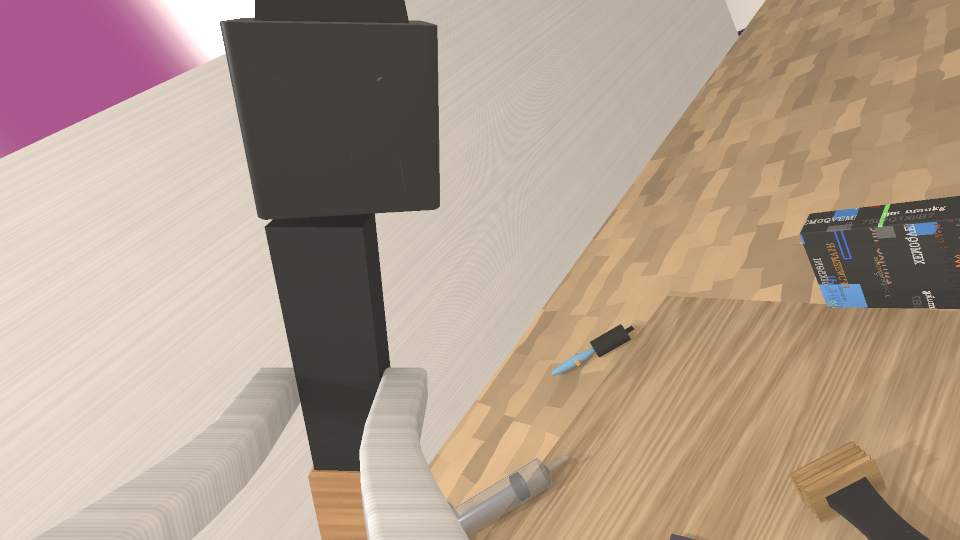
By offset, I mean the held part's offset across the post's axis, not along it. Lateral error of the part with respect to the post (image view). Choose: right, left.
Right
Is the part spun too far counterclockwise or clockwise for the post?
Counterclockwise
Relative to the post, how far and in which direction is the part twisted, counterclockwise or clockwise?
It's twisted 14.7° counterclockwise.
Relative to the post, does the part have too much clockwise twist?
No.
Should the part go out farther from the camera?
Yes
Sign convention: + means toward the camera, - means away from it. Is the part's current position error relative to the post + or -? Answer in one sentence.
The error is +.
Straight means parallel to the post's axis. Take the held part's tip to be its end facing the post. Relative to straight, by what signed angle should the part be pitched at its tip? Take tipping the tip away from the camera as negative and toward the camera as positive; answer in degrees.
+2.2°
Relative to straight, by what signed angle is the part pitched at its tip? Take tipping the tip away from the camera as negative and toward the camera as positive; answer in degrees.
-2.2°
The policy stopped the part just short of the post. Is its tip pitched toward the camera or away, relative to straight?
Its tip is pitched away from the camera.
